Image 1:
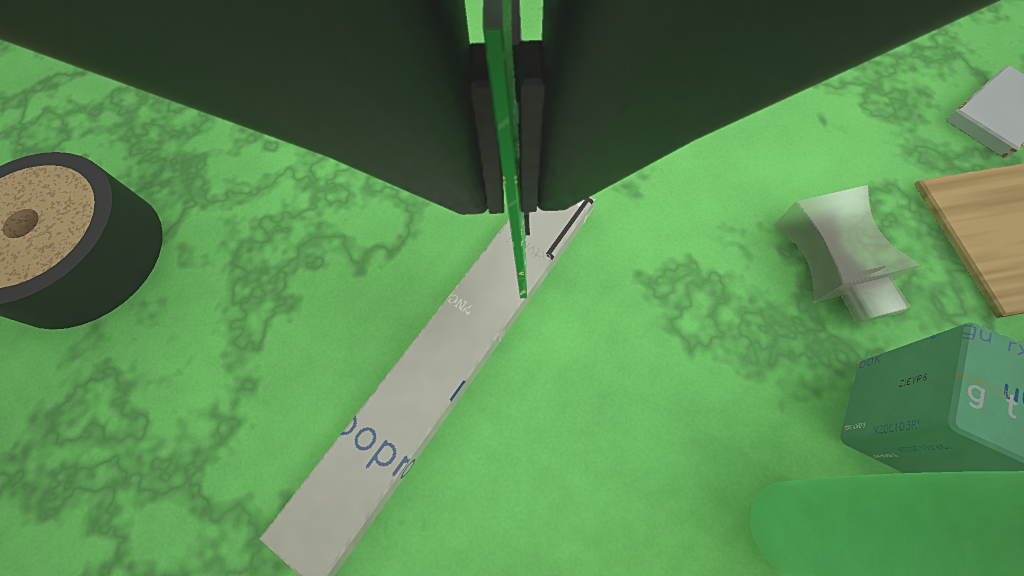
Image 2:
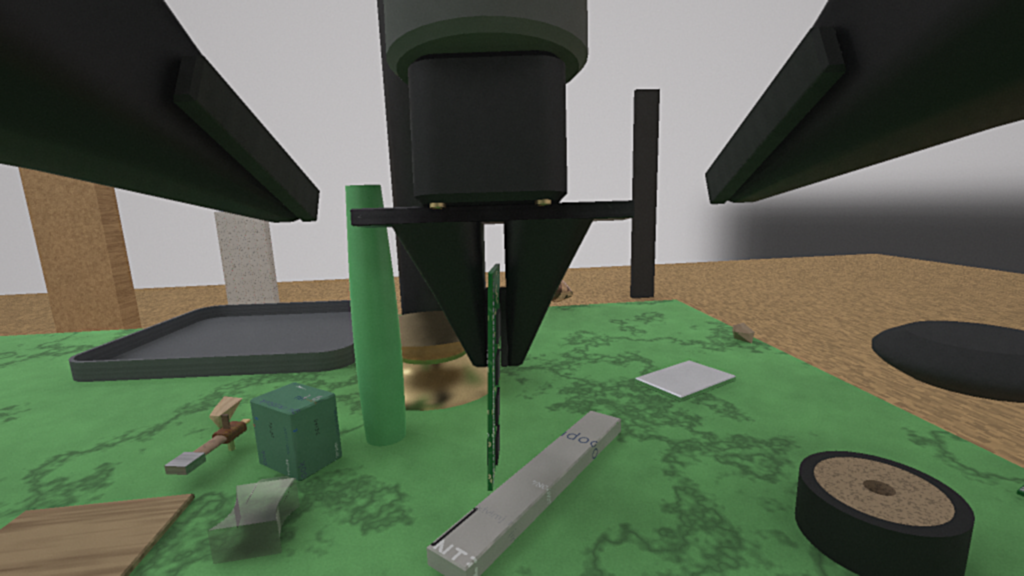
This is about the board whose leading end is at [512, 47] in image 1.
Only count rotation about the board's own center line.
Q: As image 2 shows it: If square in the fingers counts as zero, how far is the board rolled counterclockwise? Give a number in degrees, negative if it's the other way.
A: -2
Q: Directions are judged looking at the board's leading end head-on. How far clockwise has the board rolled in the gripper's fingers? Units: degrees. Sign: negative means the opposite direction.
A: 2
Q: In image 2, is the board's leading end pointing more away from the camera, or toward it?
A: toward
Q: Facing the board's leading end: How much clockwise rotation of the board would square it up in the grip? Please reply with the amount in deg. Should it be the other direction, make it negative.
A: -2
